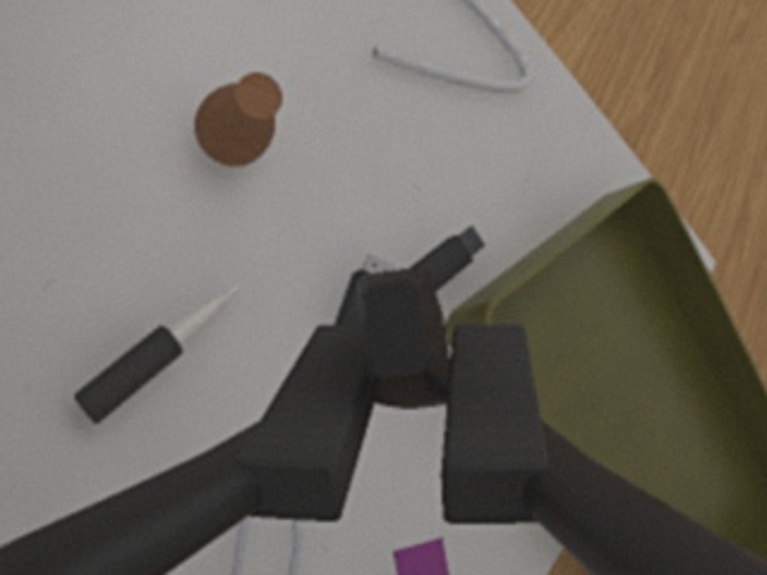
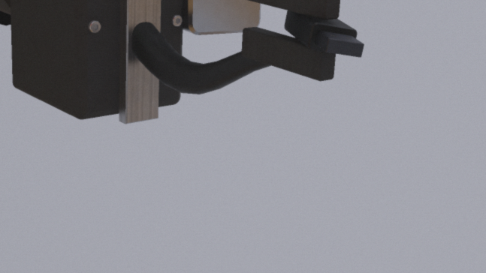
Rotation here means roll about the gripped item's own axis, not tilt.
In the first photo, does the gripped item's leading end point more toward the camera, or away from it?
away

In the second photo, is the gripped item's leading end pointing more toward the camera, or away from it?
toward

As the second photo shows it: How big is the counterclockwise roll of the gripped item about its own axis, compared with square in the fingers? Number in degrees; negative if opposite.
-8
